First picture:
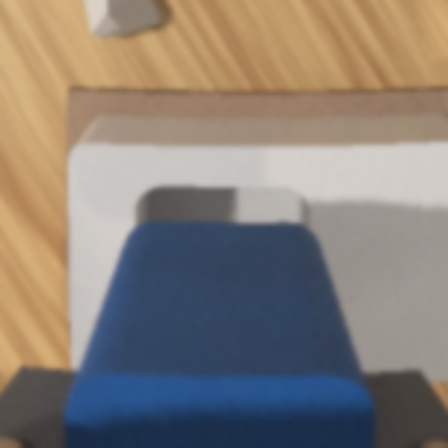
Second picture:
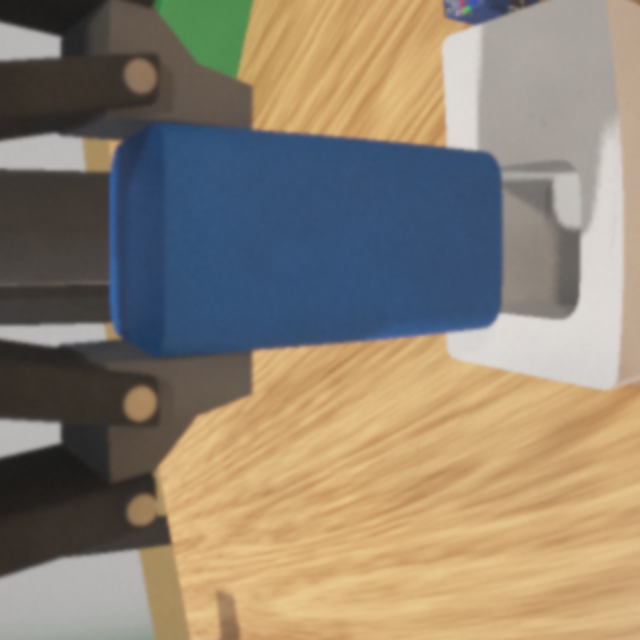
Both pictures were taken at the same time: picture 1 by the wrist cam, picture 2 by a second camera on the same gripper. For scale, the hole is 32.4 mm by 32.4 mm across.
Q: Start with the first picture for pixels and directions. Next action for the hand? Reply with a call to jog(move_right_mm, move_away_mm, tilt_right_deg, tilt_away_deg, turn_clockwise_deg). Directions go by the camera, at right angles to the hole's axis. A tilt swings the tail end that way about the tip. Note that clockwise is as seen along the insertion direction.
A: jog(0.0, 0.0, 0, 0, 0)
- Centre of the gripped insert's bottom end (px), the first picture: (221, 311)
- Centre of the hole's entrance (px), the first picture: (221, 267)
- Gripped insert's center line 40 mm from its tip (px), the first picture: (219, 419)
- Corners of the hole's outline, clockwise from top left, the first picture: (134, 184), (310, 186), (306, 342), (134, 341)
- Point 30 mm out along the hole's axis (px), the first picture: (221, 326)
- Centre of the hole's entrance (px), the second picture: (521, 240)
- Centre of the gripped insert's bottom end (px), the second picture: (443, 239)
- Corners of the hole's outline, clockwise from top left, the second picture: (469, 170), (579, 157), (579, 323), (469, 309)
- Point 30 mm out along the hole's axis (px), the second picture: (416, 240)
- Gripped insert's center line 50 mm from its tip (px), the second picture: (197, 239)
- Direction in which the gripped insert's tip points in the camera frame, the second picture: [0.94, 0.00, 0.35]
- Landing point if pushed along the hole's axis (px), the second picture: (521, 239)
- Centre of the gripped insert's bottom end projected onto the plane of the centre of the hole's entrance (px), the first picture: (221, 267)
